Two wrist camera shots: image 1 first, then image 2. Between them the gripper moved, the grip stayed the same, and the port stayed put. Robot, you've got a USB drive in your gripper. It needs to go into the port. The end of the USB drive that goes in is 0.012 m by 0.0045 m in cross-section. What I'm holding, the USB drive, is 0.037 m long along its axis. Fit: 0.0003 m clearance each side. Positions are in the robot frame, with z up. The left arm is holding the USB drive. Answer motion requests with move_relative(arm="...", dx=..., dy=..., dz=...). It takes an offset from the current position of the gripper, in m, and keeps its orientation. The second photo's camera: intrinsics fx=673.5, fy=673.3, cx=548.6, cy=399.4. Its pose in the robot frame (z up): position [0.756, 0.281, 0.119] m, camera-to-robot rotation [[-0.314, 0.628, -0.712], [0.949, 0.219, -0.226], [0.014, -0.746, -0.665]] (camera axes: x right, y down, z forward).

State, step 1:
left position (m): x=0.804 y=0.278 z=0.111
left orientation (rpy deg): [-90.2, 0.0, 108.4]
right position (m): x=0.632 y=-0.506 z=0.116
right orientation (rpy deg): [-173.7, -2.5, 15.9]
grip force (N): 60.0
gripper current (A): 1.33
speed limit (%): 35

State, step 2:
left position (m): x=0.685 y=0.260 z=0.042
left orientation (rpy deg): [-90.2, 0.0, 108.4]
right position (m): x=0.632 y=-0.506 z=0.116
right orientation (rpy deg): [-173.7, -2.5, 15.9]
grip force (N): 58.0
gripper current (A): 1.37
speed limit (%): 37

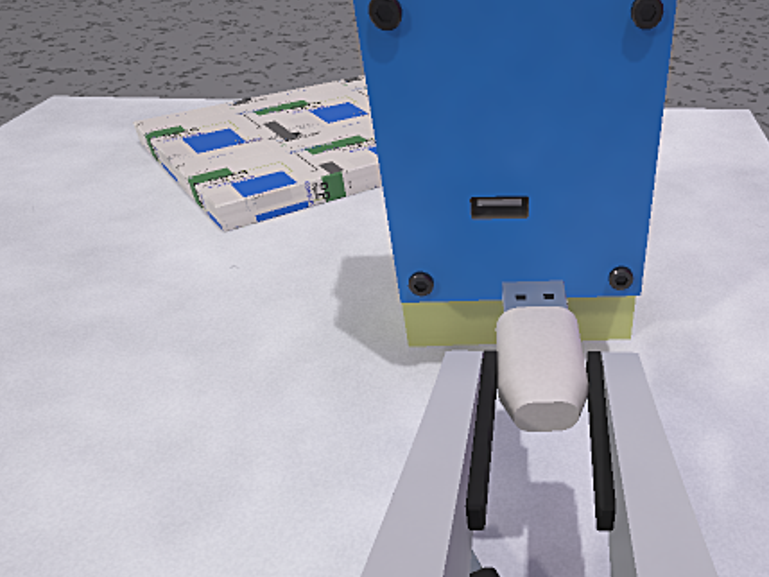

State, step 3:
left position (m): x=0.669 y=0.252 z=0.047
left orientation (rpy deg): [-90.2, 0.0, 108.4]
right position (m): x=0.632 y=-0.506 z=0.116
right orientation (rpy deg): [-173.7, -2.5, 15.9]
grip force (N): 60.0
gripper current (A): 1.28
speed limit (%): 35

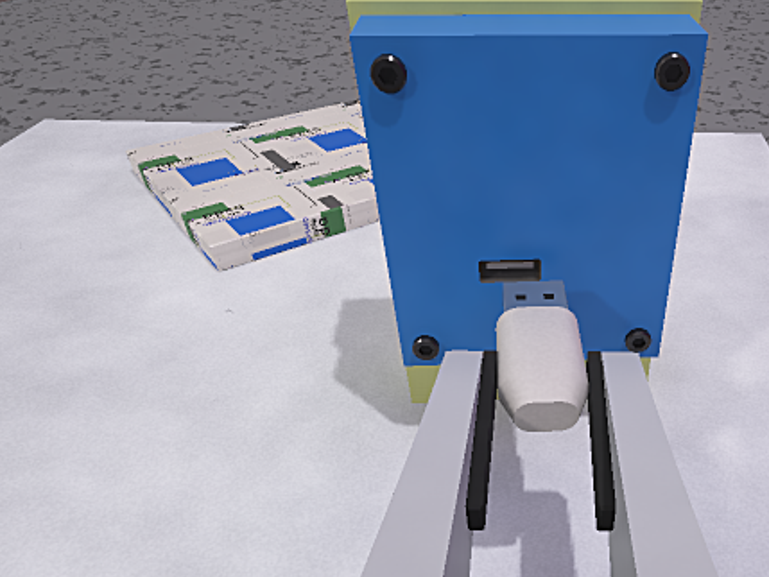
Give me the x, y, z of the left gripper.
x=0.669 y=0.252 z=0.047
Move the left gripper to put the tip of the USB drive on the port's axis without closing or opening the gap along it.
move_relative(arm="left", dx=0.002, dy=-0.004, dz=0.000)
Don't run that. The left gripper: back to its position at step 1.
move_relative(arm="left", dx=0.135, dy=0.026, dz=0.064)
